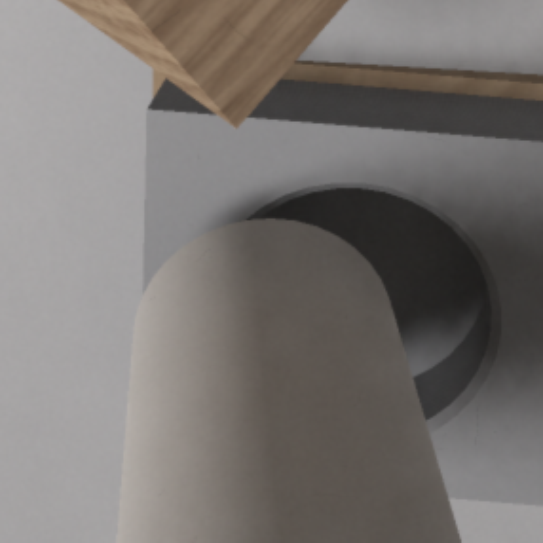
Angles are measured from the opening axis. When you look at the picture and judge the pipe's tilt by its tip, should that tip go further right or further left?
The tip should go further right.
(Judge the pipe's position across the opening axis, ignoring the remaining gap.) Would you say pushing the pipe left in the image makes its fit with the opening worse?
Yes
